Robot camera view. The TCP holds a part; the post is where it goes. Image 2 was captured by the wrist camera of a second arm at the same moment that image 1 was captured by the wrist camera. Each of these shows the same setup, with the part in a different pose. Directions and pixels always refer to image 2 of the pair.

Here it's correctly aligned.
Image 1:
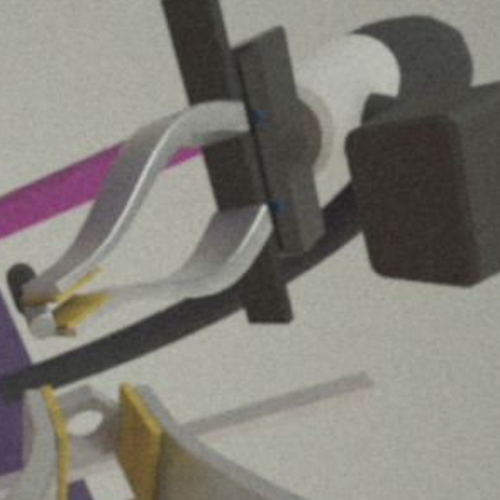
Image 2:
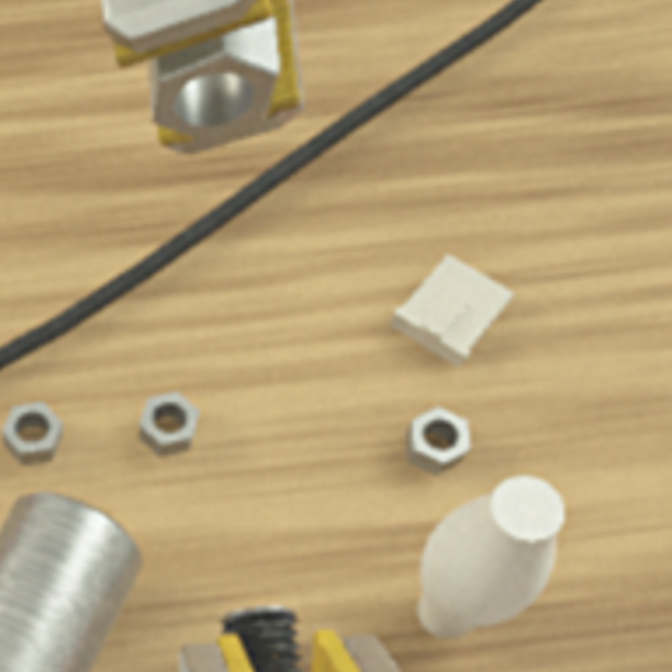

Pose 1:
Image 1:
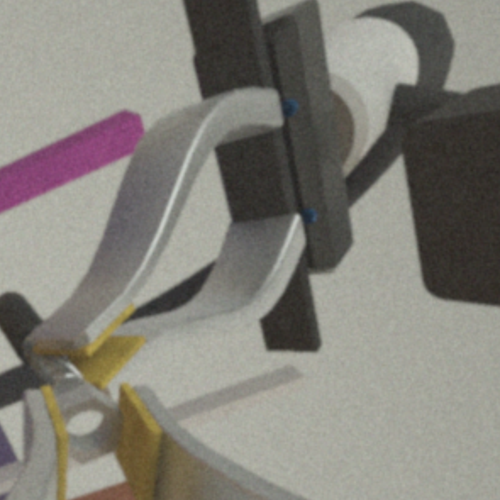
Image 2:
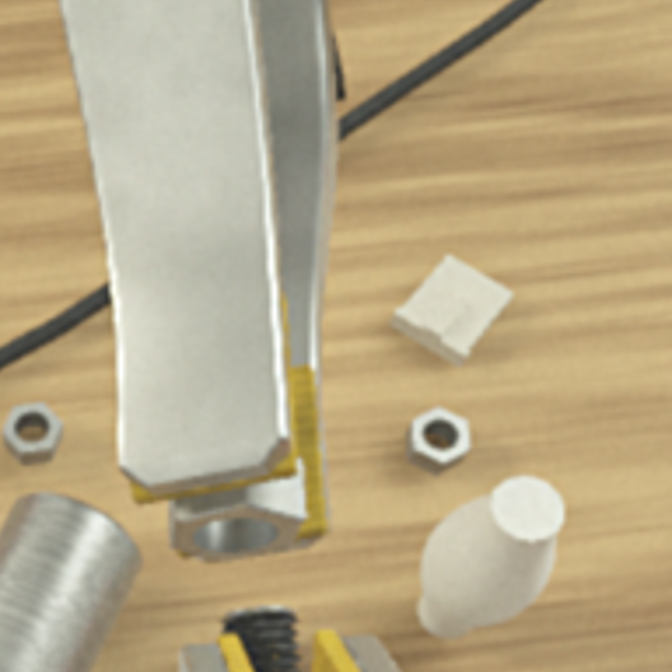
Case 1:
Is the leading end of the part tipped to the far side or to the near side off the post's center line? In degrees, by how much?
Near side, 7 degrees
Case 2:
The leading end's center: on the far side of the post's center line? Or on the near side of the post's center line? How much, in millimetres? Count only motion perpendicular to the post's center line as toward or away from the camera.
Far side, 0.5 mm
